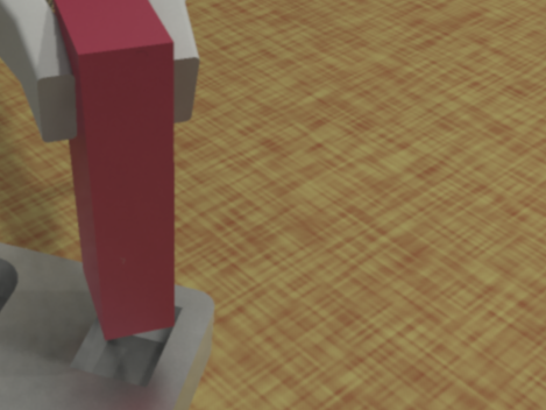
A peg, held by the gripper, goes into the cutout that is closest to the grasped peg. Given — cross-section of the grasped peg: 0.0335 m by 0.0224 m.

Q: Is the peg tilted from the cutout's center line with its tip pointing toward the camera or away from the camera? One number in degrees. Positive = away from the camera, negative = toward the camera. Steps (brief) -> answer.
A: Tip at (127, 297)
50 mm back along its center line: (119, 168)
If it were straight, that would be at (122, 170)
The difference has a component of 2.3 px away from the camera
At about 2.13 px/mm, that's 2.3 / 2.13 = 1.1 mm
Its back end leans asin(1.1 / 50) = 1° that way, so its tip points toward the camera
Answer: -1
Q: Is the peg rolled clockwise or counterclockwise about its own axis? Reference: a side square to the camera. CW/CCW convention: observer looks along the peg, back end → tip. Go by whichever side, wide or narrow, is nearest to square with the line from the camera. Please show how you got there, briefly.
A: Across its tip, its midline runs from (93, 304) to (160, 291)
Square to the camera, that would run from (92, 299) to (161, 295)
So it's rolled about 11° counterclockwise
Answer: Counterclockwise
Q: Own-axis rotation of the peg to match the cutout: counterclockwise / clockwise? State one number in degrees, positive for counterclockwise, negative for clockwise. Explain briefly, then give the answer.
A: Across its tip, its midline runs from (93, 304) to (160, 291)
Matched to the cutout, that would run from (95, 290) to (160, 305)
So it's rolled about 34° counterclockwise
Answer: -34
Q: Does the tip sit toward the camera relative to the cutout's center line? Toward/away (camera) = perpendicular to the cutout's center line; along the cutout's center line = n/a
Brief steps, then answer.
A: Tip at (127, 297), cutout at (128, 336)
Gap along the axis ≈ 15.5 mm
Pushed straight in, it lands at (128, 330)
Its miss has a component of 6.2 px away from the camera
Scale that way ≈ 2.17 px/mm
Offset = 6.2 / 2.17 = 2.9 mm
Answer: No
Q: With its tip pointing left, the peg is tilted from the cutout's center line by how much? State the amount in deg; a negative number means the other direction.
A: -1
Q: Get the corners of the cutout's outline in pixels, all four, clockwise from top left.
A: (111, 290), (182, 307), (146, 387), (69, 367)
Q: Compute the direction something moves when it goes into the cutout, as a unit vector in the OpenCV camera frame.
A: [-0.03, 0.68, 0.73]
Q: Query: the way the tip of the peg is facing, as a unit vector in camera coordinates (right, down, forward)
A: [-0.01, 0.69, 0.72]
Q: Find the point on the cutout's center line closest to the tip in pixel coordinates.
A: (126, 303)
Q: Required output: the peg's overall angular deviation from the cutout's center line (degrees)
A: 2°
